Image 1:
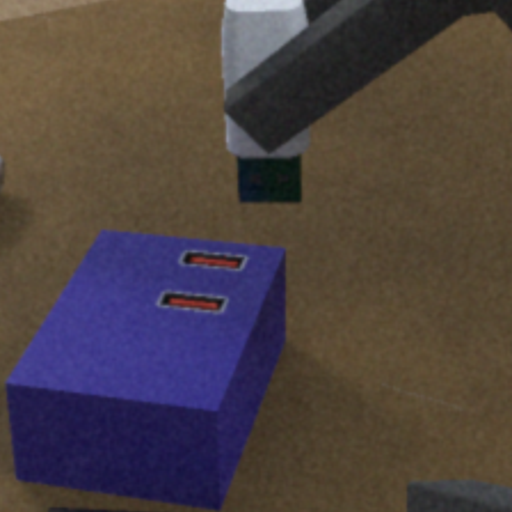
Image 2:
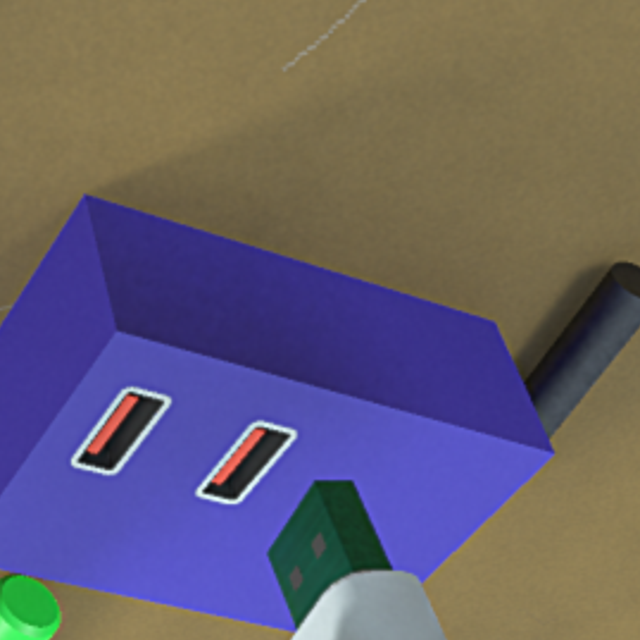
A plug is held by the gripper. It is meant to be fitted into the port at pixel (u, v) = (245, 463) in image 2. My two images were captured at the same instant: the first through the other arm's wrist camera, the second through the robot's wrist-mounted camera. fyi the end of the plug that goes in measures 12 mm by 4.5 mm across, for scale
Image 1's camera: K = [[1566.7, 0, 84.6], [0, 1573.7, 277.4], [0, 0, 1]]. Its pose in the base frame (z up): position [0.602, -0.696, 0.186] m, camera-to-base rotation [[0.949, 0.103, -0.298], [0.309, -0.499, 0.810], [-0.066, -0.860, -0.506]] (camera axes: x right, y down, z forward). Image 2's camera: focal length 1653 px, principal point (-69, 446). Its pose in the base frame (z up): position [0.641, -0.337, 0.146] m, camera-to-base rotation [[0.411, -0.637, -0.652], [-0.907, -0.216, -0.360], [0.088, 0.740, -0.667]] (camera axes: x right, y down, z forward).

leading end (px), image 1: (270, 197)
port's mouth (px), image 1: (192, 301)
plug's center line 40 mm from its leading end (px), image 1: (264, 9)
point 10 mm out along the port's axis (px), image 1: (190, 258)
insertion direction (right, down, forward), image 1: [0.07, 0.86, 0.51]
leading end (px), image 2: (308, 516)
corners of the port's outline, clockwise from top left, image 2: (256, 424), (292, 434), (235, 501), (199, 492)
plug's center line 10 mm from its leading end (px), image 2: (342, 598)
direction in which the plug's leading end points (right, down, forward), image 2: [-0.19, -0.76, 0.62]
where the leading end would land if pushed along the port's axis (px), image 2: (261, 366)
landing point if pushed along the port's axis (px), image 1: (271, 291)

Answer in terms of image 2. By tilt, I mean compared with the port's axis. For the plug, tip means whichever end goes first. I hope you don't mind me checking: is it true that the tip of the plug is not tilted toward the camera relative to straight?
No

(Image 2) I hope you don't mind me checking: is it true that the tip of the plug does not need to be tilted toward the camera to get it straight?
Yes

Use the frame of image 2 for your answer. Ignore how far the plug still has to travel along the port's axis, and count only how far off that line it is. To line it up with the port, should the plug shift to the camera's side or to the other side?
the other side

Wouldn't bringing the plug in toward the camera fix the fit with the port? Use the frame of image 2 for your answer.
No

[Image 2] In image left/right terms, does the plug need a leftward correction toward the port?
Yes

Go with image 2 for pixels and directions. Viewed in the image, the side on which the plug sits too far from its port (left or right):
Right

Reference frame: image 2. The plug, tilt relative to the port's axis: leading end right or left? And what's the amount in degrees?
left, 4.7°

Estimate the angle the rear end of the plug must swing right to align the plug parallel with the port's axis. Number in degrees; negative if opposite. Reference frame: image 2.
-4.7

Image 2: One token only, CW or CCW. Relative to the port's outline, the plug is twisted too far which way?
CCW

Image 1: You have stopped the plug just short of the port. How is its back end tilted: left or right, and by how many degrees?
Left, 1.5°
